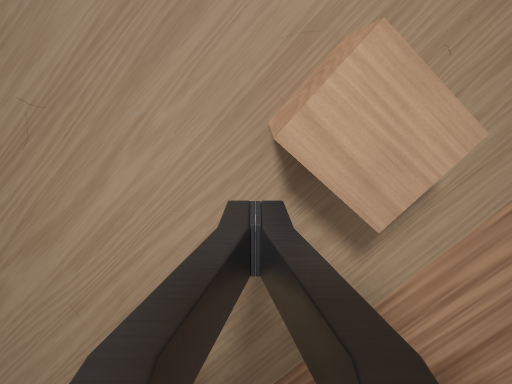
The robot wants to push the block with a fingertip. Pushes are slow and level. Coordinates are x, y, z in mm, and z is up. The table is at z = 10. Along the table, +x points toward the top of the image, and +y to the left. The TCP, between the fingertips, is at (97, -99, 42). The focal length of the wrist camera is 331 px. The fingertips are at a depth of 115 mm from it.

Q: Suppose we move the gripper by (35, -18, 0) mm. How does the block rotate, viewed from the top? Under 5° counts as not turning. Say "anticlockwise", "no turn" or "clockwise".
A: clockwise
